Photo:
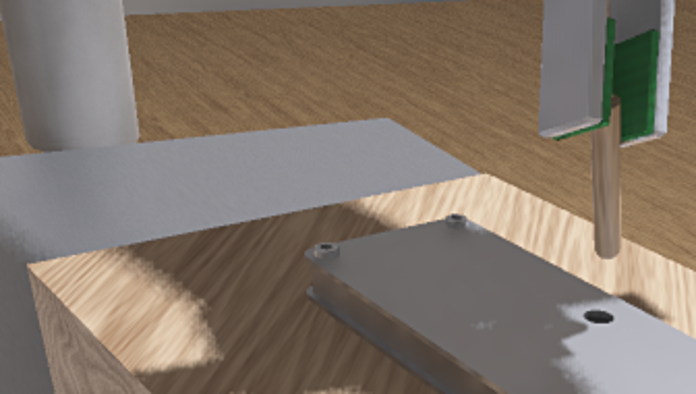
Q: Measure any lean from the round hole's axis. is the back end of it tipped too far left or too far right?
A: left
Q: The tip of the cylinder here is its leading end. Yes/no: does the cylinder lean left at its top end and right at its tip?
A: yes
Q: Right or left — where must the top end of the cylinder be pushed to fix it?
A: It must be pushed to the right.
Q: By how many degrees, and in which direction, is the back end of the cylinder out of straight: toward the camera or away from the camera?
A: 17°, toward the camera
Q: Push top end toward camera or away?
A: away
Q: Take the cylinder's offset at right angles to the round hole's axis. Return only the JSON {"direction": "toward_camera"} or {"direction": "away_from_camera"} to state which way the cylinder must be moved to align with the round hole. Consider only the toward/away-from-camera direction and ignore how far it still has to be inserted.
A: {"direction": "away_from_camera"}
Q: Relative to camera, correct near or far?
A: Far
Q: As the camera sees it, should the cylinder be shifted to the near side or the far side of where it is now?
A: the far side
